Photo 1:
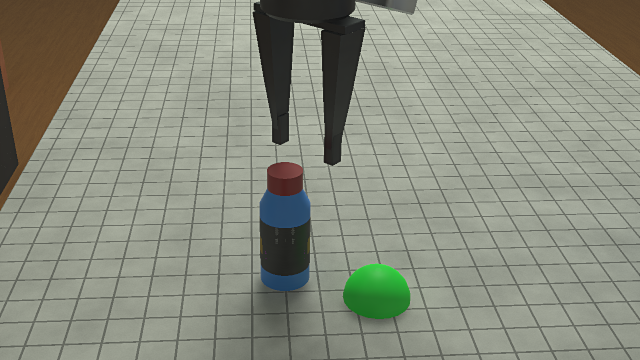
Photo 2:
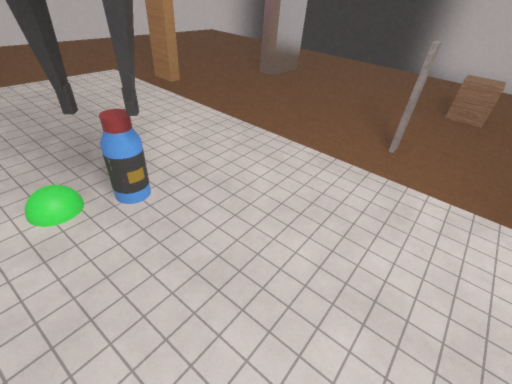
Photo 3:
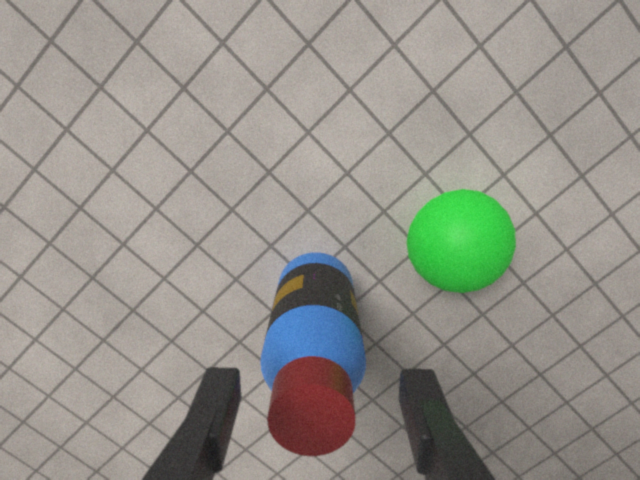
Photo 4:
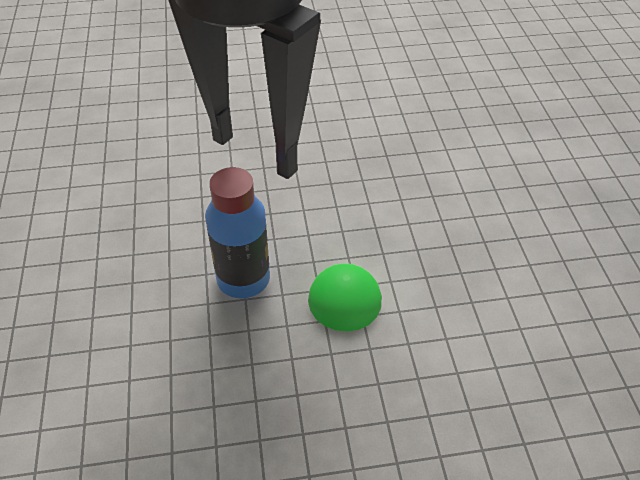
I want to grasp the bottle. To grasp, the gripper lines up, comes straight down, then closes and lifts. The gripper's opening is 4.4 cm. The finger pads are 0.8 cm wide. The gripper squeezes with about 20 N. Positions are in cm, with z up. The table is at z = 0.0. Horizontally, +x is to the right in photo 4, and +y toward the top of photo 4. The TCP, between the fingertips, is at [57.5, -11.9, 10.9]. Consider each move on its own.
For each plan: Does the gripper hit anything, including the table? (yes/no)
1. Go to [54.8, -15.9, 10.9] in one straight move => no
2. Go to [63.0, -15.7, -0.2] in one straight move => yes
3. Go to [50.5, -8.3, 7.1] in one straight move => yes
